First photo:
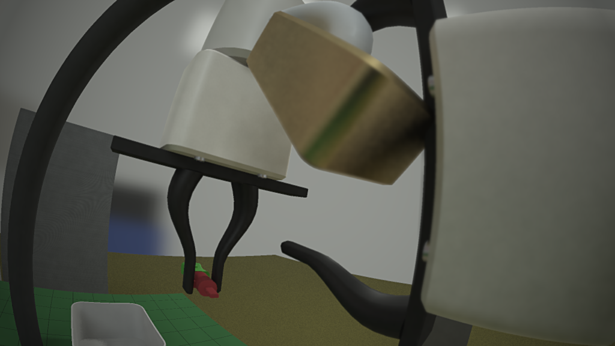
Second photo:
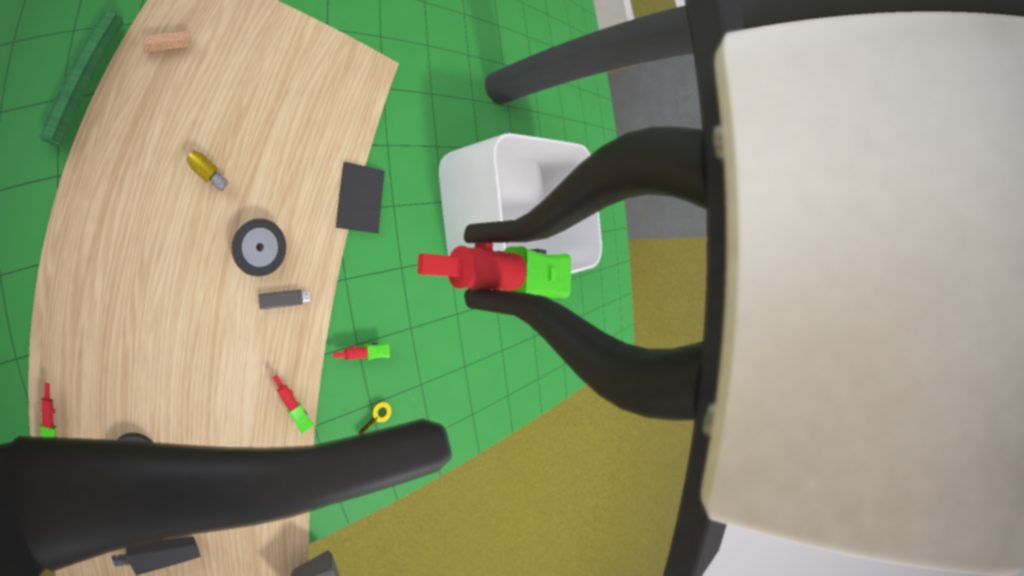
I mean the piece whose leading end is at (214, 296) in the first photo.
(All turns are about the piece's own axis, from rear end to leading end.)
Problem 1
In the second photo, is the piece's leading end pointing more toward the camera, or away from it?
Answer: Toward
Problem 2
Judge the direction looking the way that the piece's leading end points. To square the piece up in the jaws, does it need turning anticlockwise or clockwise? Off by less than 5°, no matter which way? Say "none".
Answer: none
